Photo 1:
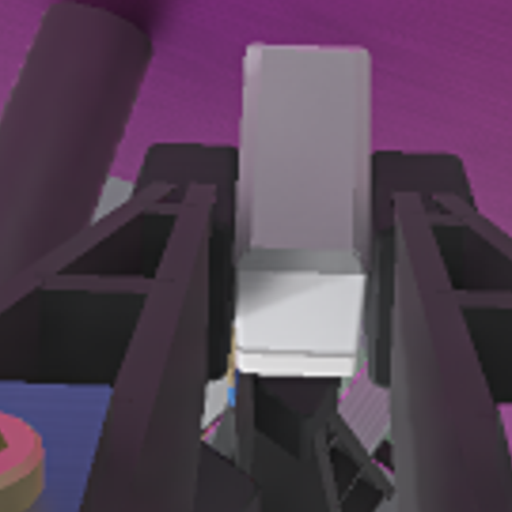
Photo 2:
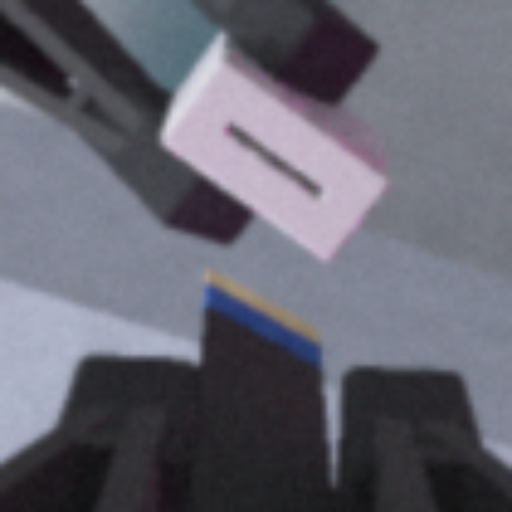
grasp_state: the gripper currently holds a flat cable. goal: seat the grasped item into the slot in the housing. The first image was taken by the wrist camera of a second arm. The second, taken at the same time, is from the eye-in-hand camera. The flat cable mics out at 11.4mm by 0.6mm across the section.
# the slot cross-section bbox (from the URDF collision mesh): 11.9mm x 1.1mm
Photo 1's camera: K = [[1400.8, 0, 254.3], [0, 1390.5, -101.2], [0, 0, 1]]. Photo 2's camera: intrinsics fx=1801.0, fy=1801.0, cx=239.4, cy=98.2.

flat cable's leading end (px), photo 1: (237, 324)
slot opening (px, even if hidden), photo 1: (299, 266)
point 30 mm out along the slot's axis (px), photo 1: (295, 379)
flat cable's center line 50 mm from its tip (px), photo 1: (246, 460)
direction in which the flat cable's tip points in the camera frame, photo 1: [-0.02, -0.62, -0.78]
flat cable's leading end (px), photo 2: (263, 302)
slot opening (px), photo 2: (276, 161)
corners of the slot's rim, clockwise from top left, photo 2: (232, 122), (326, 190), (319, 199), (226, 131)
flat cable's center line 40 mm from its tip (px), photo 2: (265, 481)
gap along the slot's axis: 24 mm
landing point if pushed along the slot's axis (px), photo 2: (266, 232)
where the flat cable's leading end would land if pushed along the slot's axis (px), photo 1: (233, 229)
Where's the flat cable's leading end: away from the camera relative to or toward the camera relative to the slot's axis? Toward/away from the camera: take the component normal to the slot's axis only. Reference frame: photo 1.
away
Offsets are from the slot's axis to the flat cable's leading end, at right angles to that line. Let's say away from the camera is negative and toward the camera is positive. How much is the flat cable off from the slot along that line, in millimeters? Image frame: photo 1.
-4 mm
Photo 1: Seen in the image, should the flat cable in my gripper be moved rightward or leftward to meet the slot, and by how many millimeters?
Rightward, 7 mm
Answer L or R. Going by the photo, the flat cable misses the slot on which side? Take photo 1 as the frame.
L
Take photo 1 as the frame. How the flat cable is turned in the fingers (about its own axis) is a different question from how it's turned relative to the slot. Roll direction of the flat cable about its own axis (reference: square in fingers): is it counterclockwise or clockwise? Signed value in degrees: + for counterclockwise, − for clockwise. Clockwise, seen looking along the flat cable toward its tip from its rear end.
-28
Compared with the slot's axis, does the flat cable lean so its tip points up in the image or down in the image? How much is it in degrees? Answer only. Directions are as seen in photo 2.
0°
